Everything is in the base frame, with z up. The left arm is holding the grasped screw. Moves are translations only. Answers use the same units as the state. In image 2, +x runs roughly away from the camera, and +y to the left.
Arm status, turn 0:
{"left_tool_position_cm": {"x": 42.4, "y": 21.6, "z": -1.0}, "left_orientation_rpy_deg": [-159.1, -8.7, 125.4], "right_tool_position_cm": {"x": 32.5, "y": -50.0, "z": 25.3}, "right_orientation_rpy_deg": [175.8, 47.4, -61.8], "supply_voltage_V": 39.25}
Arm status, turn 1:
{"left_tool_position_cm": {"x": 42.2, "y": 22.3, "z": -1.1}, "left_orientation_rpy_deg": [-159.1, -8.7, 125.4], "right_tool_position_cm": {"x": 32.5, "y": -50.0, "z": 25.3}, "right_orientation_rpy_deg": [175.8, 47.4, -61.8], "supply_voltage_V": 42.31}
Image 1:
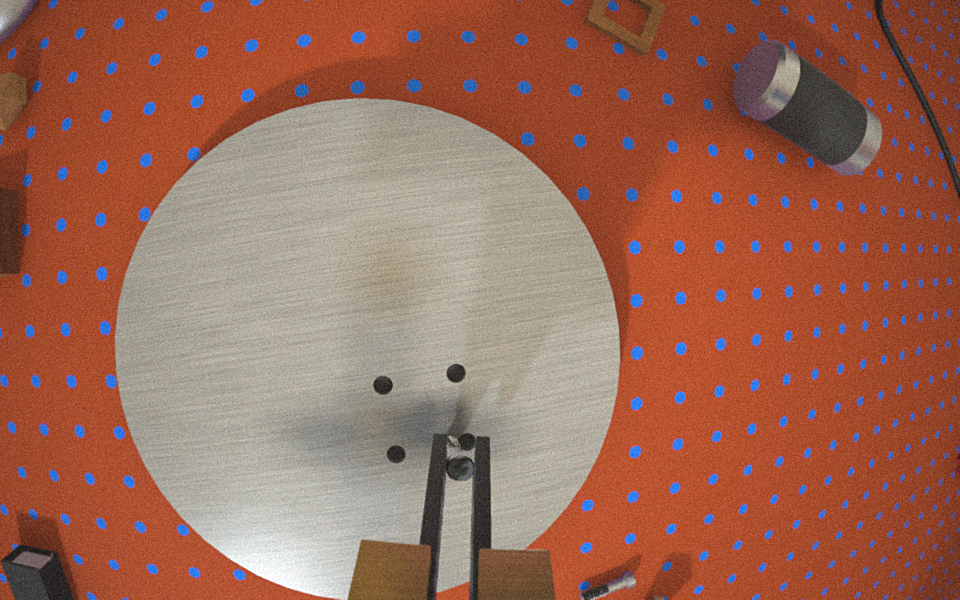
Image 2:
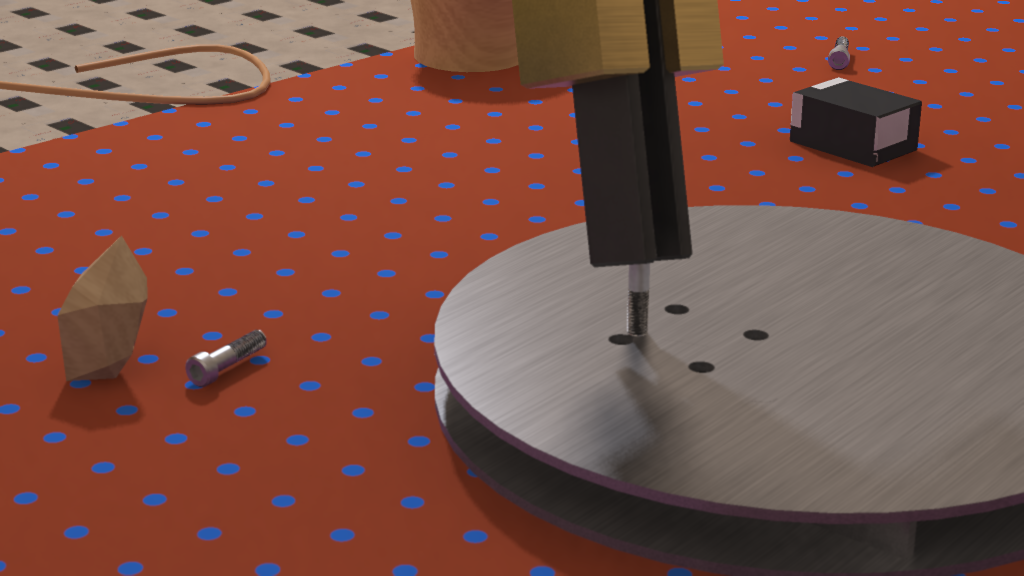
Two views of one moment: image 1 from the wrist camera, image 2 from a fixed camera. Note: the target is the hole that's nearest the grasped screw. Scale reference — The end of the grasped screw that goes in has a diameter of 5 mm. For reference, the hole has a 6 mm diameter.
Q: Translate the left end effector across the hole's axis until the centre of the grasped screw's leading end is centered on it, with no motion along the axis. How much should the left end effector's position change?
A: {"x": -0.3, "y": 0.4, "z": 0.0}

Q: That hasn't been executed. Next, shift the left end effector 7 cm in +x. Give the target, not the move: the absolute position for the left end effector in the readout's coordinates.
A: {"x": 49.2, "y": 22.3, "z": -1.1}
